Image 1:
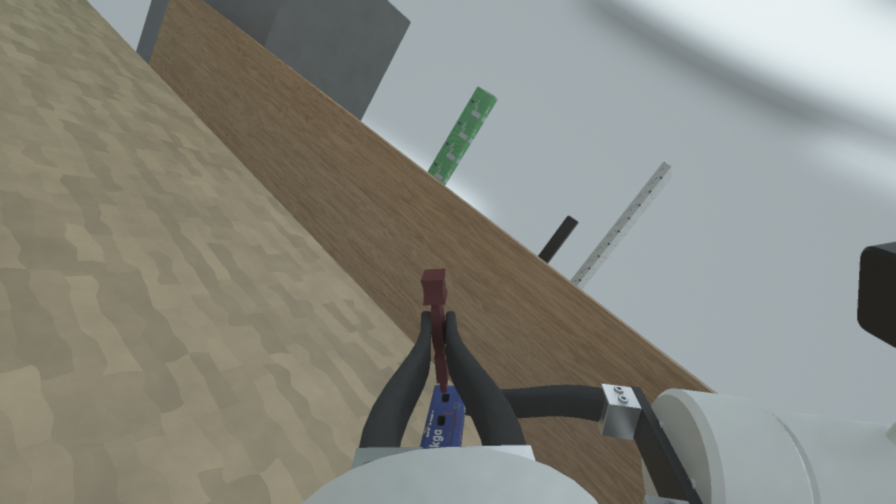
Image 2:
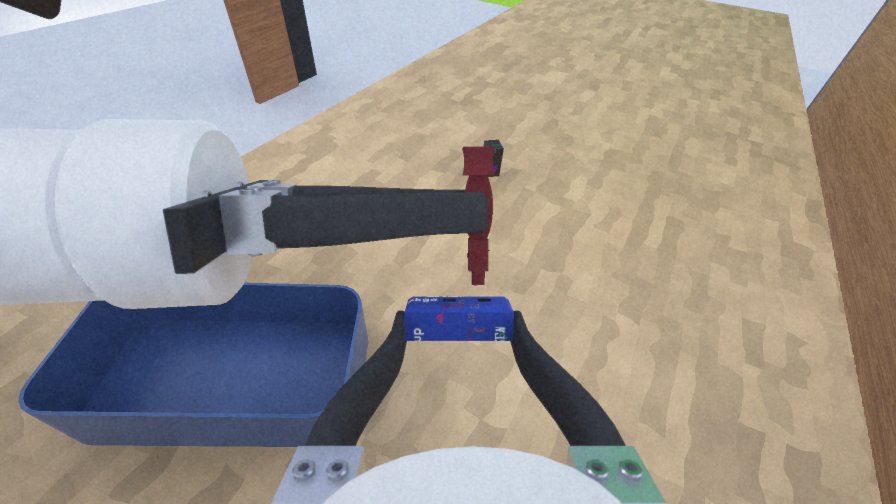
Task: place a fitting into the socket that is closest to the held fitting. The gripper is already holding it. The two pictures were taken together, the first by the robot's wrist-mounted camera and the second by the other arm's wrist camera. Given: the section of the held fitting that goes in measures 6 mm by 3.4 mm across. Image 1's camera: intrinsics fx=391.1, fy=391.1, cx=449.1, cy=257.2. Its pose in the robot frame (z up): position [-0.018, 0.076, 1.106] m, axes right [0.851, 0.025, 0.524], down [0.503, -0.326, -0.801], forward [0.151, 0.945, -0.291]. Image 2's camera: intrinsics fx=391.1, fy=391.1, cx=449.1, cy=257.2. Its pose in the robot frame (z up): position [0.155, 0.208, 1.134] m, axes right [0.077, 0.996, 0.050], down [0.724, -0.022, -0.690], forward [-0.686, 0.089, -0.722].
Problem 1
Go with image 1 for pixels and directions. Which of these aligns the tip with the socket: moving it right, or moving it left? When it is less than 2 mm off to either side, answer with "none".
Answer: none

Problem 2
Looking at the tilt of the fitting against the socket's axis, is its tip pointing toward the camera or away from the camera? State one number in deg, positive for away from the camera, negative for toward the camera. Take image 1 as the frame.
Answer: 0

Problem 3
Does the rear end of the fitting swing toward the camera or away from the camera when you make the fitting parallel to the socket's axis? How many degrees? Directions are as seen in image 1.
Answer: 0 degrees

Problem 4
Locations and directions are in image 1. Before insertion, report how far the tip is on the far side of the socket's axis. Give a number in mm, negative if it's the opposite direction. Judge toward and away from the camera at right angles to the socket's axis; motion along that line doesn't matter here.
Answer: -2.9

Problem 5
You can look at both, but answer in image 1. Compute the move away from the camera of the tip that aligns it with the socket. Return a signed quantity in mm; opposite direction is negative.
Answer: 2.9

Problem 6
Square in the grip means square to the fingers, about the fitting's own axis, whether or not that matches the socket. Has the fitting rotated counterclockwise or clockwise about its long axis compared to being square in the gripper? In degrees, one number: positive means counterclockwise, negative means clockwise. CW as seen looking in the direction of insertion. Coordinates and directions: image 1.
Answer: -7

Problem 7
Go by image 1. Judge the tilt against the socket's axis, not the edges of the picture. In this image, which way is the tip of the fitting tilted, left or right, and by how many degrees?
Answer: Right, 3 degrees

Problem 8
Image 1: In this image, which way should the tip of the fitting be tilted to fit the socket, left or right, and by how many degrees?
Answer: Left, 3 degrees
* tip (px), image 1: (444, 388)
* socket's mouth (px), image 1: (445, 397)
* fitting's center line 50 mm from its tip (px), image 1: (435, 296)
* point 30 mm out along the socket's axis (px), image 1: (443, 345)
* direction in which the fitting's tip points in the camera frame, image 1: [0.07, 0.94, 0.33]
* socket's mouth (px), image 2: (484, 300)
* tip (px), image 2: (478, 284)
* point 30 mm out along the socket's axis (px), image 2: (485, 236)
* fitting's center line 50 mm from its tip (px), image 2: (478, 172)
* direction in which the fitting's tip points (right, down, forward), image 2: [0.01, 0.98, 0.19]
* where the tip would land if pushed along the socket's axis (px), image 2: (477, 300)
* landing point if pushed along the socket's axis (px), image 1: (444, 401)

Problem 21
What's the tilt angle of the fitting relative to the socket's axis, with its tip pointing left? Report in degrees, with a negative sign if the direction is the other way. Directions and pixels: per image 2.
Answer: -1
